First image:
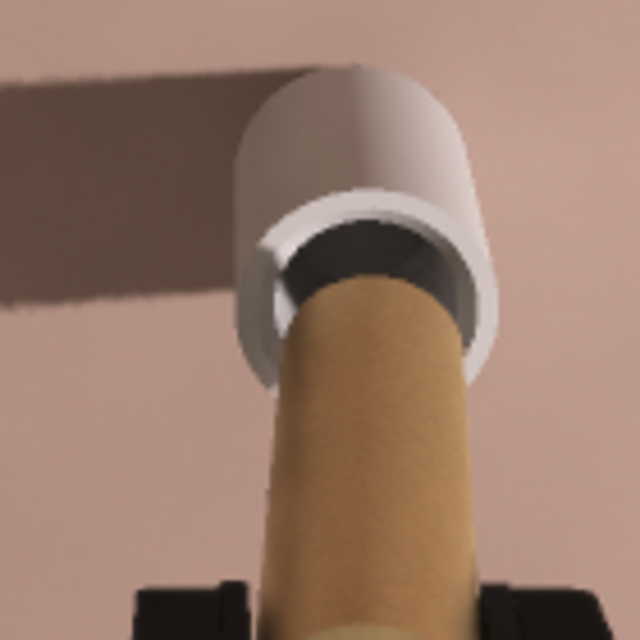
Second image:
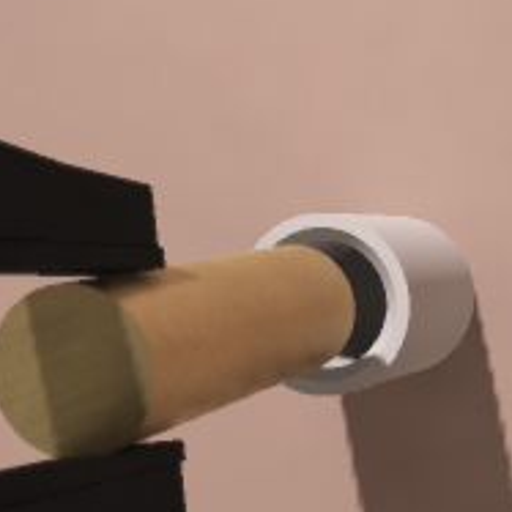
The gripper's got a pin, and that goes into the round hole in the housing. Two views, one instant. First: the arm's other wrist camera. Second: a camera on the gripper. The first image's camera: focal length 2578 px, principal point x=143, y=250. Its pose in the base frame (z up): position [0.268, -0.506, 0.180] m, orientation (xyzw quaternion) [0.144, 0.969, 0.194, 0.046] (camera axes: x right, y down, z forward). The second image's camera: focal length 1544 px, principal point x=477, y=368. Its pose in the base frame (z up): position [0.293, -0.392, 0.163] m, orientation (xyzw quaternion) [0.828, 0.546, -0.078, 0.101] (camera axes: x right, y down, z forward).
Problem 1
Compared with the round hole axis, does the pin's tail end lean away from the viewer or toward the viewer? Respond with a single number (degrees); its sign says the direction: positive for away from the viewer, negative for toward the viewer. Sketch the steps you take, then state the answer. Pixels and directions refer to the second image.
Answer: If it were straight, the pin would be seen about 21° from end-on
It's seen about 21° from end-on
Its tail end leans 21 - 21 = 0°
Answer: 0
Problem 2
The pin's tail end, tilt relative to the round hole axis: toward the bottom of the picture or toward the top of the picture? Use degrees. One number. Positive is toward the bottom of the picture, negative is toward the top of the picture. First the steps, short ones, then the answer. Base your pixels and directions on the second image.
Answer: Tip at x=293, y=308
30 mm back along its center line: x=143, y=351
If it were straight, that would be at x=138, y=328
The difference has a component of 24.3 px toward the bottom of the picture
At about 14.61 px/mm, that's 24.3 / 14.61 = 1.7 mm
Its tail end leans asin(1.7 / 30) = 3° that way, so its tip points toward the top of the picture
Answer: +3
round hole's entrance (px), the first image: x=366, y=312
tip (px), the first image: x=372, y=359
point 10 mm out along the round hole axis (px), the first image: x=374, y=380
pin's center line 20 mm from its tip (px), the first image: x=369, y=517
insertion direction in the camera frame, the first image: [0.03, -0.39, 0.92]
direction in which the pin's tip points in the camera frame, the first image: [0.09, -0.39, 0.92]
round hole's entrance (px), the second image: x=321, y=304
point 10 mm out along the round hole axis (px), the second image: x=282, y=309
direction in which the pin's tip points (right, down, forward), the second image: [0.23, -0.14, 0.96]
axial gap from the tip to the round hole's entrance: 7.1 mm
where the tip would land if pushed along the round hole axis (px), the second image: x=321, y=305
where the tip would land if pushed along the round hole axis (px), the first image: x=366, y=311
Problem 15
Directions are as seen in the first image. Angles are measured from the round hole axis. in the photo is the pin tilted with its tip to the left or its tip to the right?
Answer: right
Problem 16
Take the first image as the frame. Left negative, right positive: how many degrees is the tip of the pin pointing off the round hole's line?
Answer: 3°
